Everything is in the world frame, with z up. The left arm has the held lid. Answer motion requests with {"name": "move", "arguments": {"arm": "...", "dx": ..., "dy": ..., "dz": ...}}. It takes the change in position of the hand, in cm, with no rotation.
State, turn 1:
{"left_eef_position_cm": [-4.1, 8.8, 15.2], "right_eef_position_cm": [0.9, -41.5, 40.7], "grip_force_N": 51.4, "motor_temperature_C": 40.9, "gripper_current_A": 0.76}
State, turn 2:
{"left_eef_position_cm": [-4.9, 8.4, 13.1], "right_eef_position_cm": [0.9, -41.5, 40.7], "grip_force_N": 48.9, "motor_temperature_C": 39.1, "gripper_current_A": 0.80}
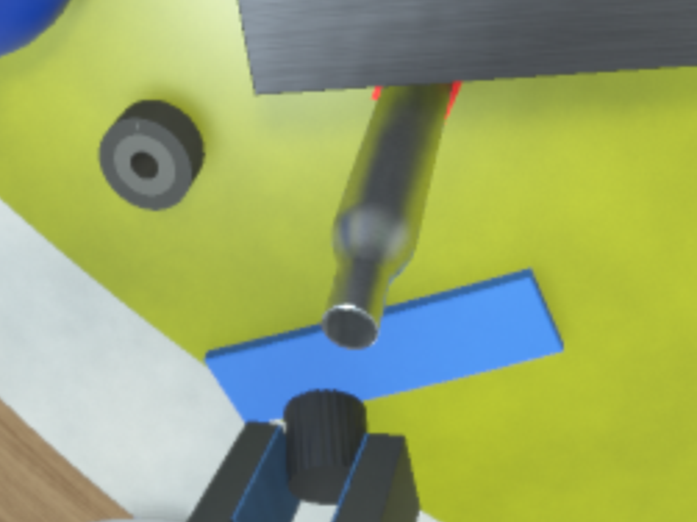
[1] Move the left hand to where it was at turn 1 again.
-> {"name": "move", "arguments": {"arm": "left", "dx": 0.8, "dy": 0.4, "dz": 2.1}}
